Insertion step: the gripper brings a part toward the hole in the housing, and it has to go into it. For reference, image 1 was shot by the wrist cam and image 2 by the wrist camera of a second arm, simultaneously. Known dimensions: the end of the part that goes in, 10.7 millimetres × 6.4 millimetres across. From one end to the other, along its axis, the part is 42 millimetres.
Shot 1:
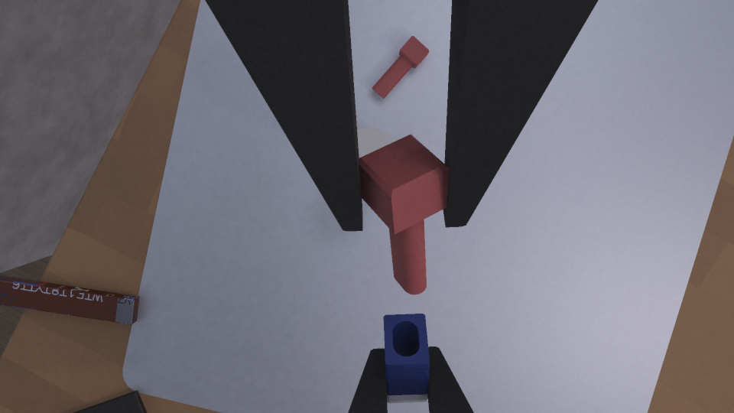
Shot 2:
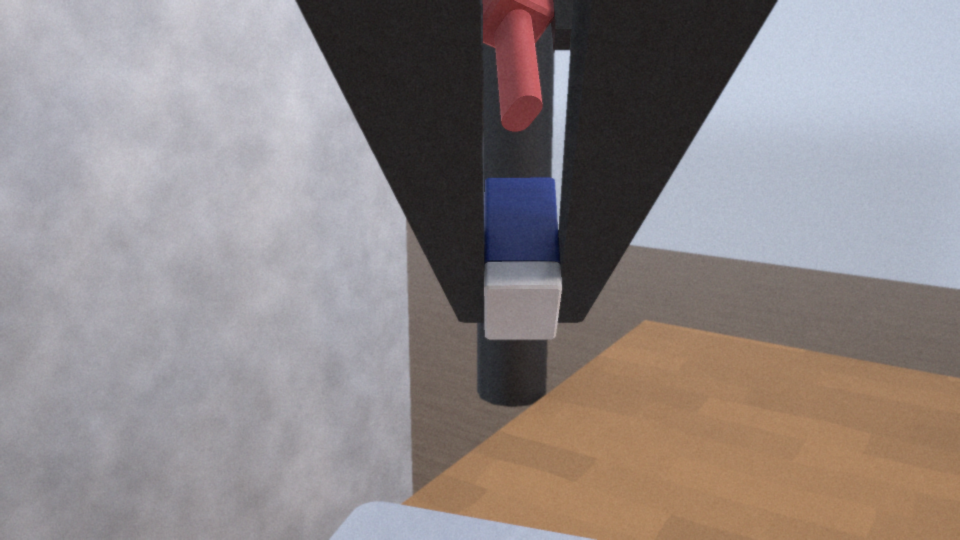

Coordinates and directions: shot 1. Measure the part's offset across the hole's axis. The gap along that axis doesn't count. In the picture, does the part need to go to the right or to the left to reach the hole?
It needs to go to the left.

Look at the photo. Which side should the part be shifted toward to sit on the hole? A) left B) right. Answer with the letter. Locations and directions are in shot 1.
A

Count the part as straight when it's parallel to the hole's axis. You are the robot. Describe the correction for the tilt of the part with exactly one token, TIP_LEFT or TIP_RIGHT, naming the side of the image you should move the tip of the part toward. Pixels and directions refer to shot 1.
TIP_LEFT

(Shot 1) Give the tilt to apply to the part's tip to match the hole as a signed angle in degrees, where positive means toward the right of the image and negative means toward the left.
-3°

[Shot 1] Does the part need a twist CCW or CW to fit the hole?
It needs a 30° twist CW.

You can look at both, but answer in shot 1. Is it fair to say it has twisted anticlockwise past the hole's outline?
Yes

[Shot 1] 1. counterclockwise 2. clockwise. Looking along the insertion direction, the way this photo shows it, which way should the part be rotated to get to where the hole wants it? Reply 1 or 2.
2

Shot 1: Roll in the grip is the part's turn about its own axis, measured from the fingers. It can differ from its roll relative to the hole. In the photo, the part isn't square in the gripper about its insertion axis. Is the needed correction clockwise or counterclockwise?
Clockwise

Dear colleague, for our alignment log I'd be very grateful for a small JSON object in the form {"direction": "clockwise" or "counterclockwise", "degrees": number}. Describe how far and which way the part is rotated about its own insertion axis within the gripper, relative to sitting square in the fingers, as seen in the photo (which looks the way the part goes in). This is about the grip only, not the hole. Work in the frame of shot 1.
{"direction": "counterclockwise", "degrees": 30}

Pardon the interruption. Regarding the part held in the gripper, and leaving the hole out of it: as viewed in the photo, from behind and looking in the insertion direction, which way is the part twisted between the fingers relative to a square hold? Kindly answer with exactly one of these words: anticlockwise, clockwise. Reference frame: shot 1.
anticlockwise

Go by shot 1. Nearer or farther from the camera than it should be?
farther

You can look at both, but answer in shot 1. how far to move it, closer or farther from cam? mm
closer, 1.2 mm

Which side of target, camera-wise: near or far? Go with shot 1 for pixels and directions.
Far.
